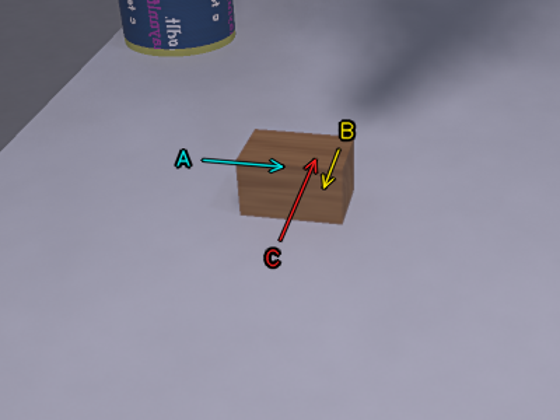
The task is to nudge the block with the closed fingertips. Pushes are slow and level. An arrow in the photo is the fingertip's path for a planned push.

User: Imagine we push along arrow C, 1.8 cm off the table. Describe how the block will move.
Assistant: It slides, and turns counterclockwise by about 40° (seen from above).
